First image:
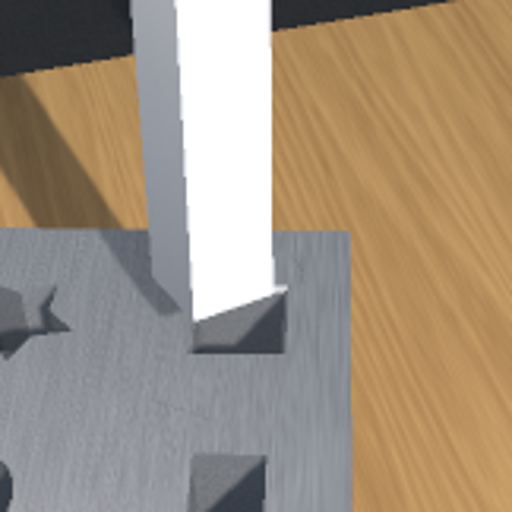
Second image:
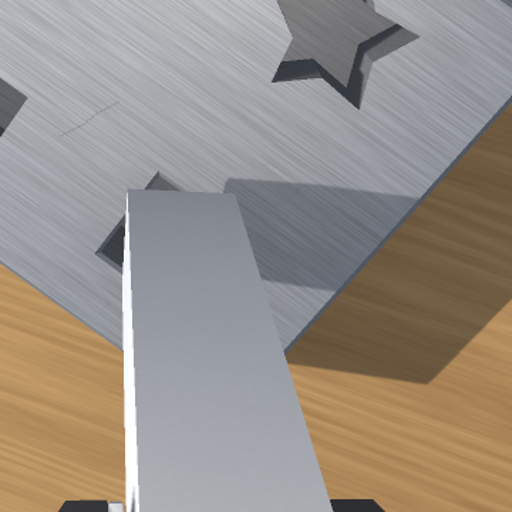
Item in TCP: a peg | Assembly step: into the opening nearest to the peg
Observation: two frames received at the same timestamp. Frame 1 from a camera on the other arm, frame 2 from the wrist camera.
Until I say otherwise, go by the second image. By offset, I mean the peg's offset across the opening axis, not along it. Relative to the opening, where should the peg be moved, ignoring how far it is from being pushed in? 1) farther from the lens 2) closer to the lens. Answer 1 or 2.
1

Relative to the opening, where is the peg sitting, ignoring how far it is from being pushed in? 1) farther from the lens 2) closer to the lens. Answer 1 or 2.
2

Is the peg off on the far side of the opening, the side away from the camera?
No

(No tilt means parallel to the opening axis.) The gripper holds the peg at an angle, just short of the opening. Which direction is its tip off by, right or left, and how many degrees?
Left, 7 degrees

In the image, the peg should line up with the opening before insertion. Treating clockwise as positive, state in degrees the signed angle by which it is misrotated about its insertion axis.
-32°

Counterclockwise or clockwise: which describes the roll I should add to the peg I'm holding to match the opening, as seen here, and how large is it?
Clockwise, 32°.

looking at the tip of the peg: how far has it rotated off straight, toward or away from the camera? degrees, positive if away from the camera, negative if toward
-4°

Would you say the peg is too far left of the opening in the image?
No

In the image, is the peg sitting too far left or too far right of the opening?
Right

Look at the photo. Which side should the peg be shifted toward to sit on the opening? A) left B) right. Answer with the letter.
A
